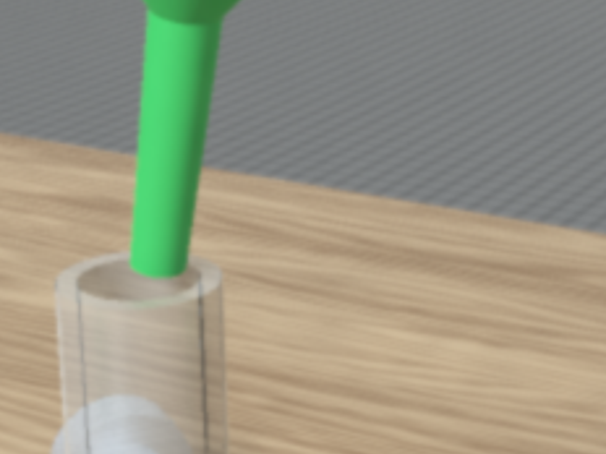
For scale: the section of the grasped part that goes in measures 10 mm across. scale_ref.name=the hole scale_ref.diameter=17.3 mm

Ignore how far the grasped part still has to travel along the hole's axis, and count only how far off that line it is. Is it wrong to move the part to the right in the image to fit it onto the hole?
Yes

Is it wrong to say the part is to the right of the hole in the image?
No

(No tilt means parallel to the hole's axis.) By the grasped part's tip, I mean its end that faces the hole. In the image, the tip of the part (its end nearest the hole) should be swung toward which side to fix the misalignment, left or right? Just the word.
right

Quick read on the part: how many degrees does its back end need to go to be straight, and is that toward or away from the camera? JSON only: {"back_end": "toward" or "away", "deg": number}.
{"back_end": "away", "deg": 8.0}
